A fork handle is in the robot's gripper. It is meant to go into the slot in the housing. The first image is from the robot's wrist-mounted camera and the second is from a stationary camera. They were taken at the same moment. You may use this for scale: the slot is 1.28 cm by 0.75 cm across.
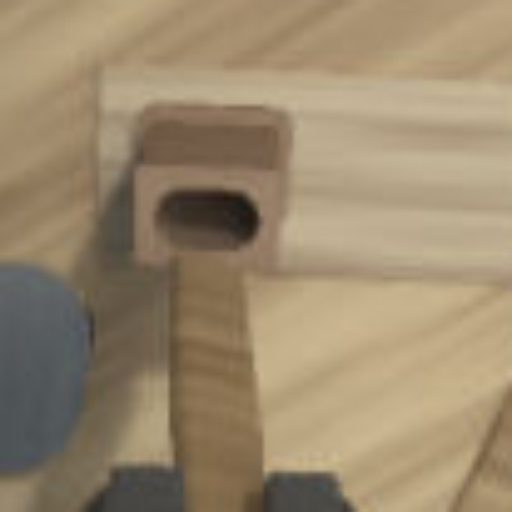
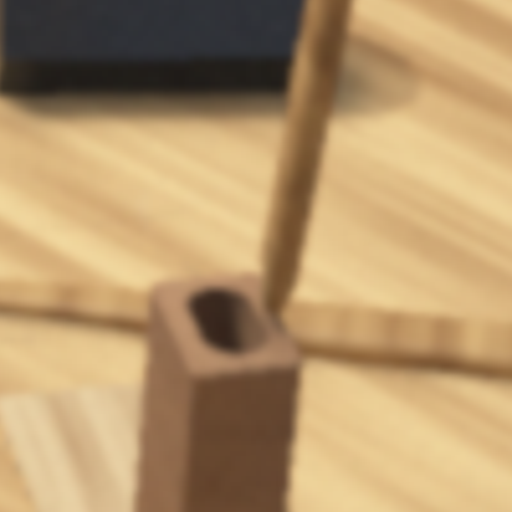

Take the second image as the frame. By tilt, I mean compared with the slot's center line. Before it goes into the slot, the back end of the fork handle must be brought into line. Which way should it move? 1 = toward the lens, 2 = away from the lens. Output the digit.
1
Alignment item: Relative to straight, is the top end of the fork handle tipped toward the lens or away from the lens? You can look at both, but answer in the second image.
The top end is tipped 5° away from the lens.
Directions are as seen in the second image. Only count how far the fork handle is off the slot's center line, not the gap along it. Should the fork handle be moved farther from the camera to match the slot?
No
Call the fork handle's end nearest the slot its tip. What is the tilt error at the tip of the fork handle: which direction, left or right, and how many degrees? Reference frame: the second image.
Left, 5°
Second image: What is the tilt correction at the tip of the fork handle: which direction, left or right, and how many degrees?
Right, 5°
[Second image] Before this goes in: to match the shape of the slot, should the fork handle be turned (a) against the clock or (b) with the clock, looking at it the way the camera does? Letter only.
a
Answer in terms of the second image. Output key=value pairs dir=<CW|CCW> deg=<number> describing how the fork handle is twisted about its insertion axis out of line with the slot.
dir=CW deg=14
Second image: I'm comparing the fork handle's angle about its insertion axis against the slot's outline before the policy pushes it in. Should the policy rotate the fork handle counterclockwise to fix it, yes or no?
Yes.
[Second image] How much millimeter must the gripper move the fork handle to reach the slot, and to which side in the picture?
5 mm to the left
